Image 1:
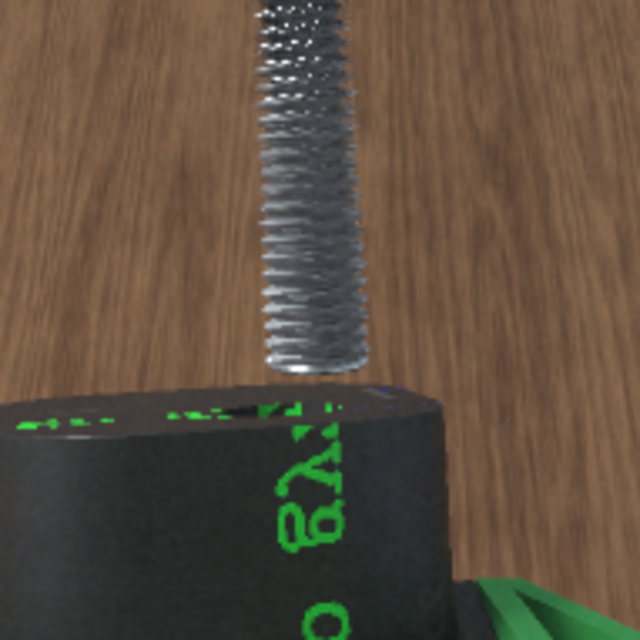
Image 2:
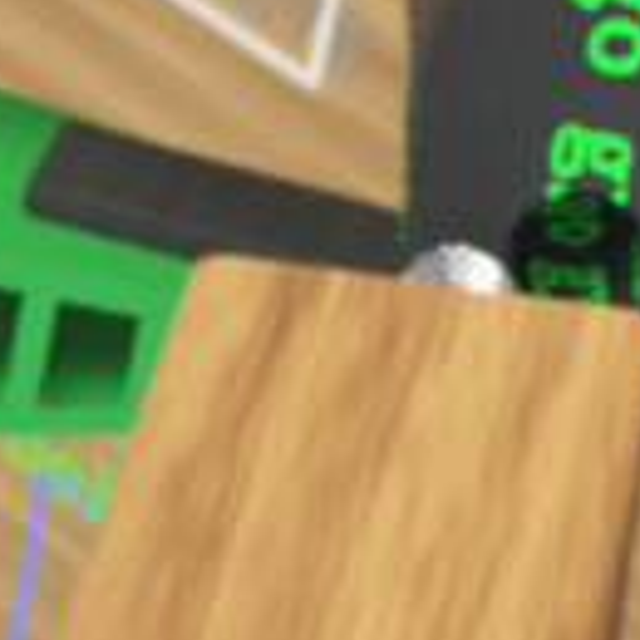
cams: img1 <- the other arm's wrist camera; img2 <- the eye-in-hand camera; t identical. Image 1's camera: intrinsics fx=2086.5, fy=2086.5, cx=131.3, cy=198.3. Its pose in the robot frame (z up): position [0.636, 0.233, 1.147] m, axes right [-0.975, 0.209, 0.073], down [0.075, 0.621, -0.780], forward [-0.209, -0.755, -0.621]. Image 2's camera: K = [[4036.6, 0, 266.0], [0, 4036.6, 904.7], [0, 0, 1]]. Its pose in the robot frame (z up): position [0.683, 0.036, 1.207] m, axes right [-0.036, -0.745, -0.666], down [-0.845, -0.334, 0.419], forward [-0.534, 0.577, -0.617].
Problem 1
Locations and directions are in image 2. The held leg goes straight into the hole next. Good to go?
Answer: No. Tilt the held leg's rear end 6° to the right, pivoting on its leading end. Move the held leg 6 mm to the right and 1 mm nearer to the camera. Then push it straight in.
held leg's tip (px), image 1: (318, 365)
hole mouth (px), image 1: (279, 410)
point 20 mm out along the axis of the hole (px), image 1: (262, 72)
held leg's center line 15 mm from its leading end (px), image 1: (306, 100)
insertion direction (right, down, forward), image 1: [0.05, 1.00, -0.01]
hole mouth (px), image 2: (577, 260)
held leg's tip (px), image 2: (457, 301)
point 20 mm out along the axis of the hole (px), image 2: (589, 448)
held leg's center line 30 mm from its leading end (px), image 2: (380, 588)
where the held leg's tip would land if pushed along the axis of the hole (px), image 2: (457, 275)
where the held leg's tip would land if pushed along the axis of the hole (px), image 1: (321, 417)
